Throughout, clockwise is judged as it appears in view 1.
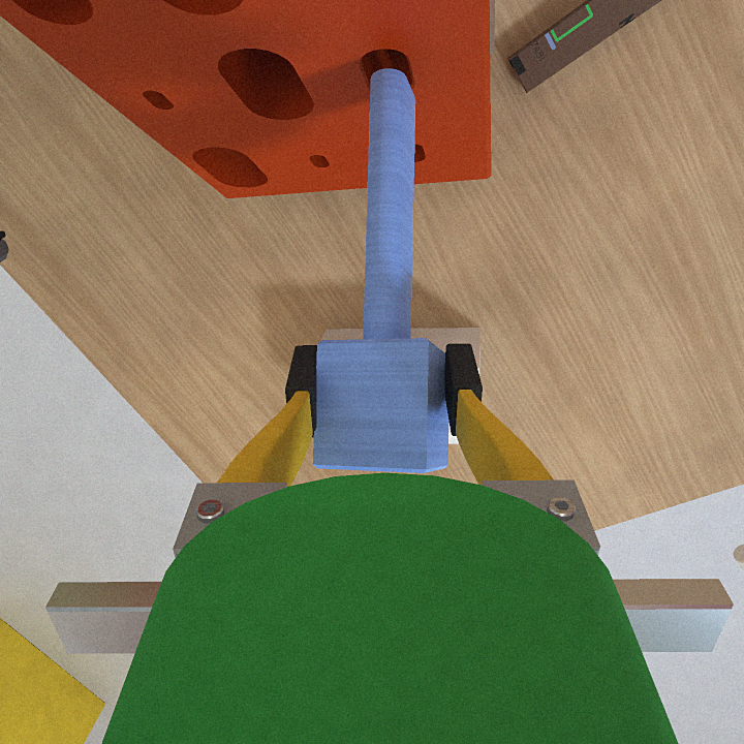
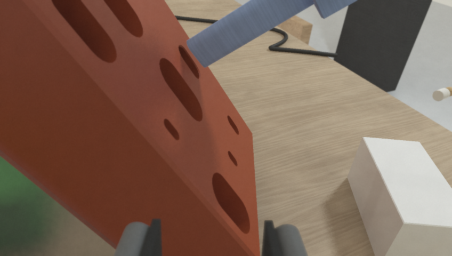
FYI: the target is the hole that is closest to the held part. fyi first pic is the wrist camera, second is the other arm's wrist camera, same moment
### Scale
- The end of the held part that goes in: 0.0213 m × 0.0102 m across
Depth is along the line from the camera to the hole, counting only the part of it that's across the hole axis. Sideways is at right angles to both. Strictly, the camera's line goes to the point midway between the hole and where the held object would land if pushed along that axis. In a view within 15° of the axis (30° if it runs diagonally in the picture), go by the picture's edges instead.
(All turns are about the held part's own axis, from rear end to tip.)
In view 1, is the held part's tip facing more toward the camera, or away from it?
Away
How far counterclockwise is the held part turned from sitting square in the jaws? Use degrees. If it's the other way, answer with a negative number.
16.1
